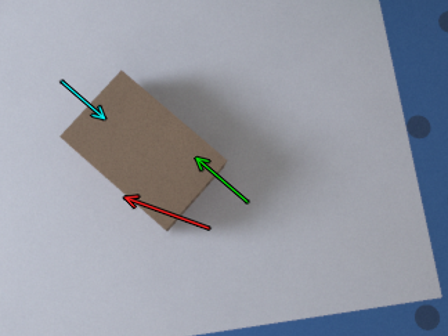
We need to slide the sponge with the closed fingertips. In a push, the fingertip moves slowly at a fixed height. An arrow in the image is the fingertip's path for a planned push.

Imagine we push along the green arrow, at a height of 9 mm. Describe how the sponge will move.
It slides, and turns counterclockwise by about 15° (seen from above).
